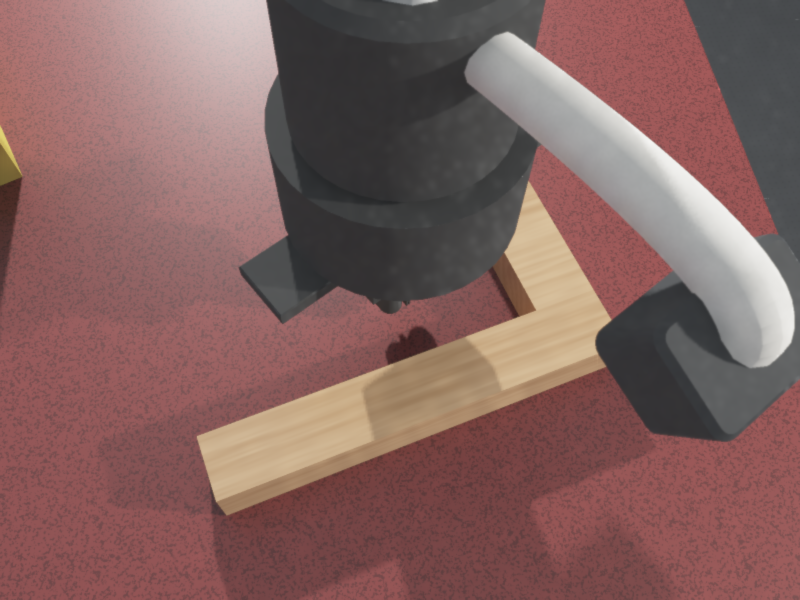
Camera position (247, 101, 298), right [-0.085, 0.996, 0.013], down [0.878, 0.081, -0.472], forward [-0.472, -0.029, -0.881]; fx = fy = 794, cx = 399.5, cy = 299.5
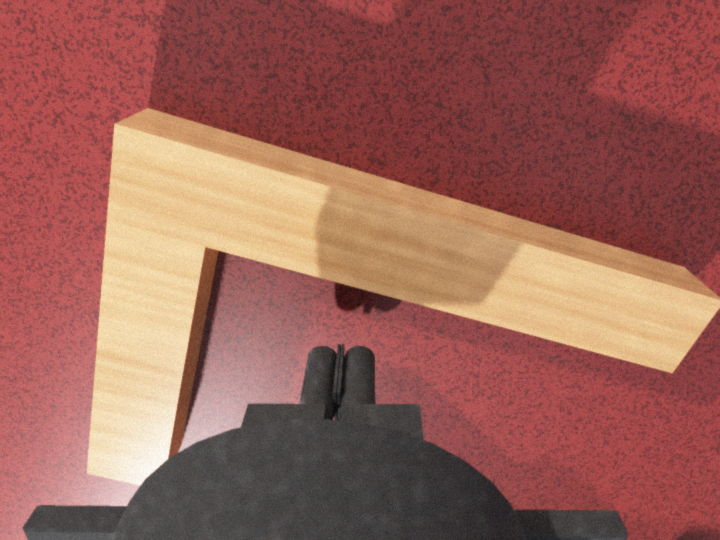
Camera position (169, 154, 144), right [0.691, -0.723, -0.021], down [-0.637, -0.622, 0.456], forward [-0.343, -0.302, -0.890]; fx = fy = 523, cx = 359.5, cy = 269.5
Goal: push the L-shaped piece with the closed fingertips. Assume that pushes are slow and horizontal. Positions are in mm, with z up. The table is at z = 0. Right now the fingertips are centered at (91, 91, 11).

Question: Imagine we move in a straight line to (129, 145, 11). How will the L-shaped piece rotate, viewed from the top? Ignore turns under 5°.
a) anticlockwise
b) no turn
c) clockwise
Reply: a

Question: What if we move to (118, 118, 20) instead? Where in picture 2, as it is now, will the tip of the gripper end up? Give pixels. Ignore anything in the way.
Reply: (334, 264)
